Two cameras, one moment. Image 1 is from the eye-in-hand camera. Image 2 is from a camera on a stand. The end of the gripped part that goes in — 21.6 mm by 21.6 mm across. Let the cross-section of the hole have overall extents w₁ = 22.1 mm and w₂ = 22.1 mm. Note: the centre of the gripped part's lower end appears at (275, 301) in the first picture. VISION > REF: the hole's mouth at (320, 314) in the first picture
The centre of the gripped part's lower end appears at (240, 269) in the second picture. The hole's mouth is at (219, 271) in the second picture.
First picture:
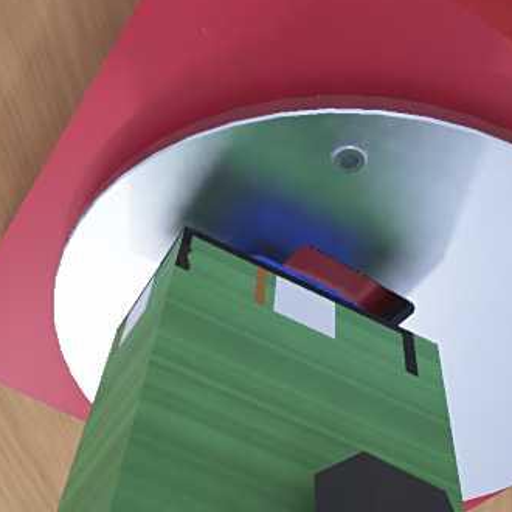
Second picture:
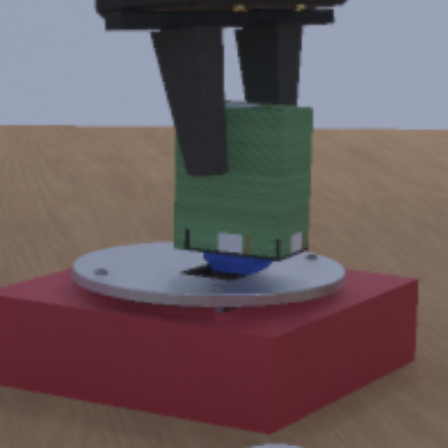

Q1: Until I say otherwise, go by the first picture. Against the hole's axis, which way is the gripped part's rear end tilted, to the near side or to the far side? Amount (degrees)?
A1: Near side, 0.1 deg
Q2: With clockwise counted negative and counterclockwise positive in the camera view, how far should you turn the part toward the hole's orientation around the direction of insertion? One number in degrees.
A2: -4.1°
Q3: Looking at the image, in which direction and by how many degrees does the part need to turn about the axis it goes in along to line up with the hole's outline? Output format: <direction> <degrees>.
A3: clockwise 4.1
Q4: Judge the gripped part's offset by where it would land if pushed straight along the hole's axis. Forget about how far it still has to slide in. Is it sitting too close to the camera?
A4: Yes
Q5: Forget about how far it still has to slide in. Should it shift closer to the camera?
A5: No
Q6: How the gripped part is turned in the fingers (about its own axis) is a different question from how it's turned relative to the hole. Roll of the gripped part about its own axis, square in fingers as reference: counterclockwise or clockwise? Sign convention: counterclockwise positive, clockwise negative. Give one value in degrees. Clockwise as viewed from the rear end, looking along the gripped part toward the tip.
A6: 14.8
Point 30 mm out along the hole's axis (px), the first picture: (317, 480)
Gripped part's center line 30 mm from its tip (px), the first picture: (260, 469)
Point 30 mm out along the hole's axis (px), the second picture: (221, 194)
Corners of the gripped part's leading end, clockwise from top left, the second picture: (213, 270), (231, 263), (267, 268), (250, 275)
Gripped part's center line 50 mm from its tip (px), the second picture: (244, 138)
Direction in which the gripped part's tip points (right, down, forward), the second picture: [-0.04, 0.97, 0.23]
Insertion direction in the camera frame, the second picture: [-0.04, 0.97, 0.23]
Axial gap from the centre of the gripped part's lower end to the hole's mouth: 2.1 mm
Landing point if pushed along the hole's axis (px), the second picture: (240, 274)
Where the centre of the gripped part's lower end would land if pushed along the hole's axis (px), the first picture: (276, 291)
